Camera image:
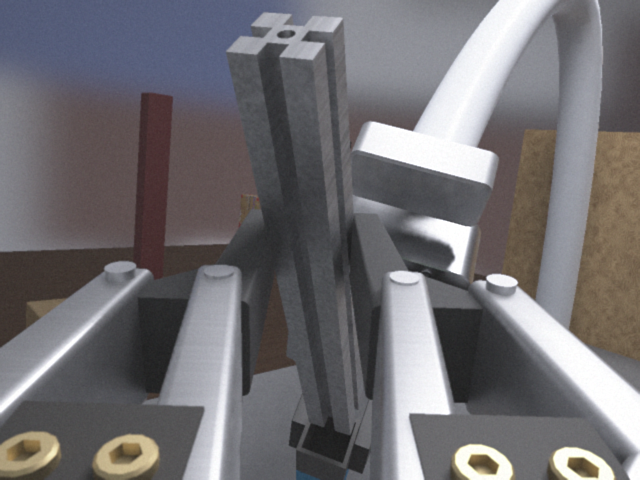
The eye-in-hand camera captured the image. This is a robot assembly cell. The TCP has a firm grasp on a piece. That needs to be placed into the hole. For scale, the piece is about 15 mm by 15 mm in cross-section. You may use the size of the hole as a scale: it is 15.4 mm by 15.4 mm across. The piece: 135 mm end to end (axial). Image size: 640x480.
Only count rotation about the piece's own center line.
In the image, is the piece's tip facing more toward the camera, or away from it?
Away
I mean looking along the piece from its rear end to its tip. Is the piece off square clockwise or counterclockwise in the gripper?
Clockwise
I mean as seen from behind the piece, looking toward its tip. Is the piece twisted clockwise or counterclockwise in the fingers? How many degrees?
Clockwise, 19 deg
